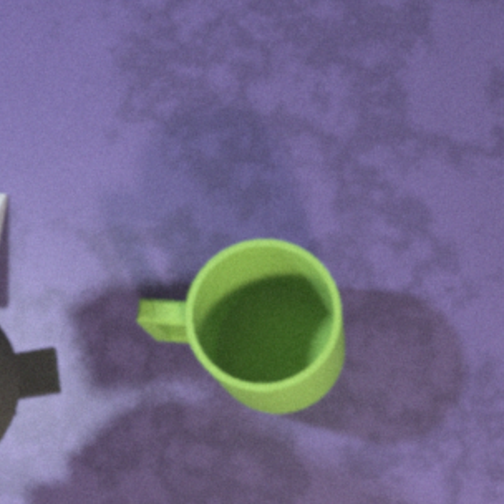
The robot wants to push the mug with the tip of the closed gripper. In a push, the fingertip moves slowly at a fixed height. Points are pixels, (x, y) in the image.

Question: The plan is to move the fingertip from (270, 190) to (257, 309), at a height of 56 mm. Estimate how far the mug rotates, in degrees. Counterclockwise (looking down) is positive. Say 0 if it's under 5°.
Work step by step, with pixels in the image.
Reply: In the image, it goes mostly down.
The center of mass is at (261, 333). Projected to the push's height, it's at (257, 324).
The push's line passes through the center of mass.
Pushing down, through the center of mass, slides it with almost no turn.
Answer: 0
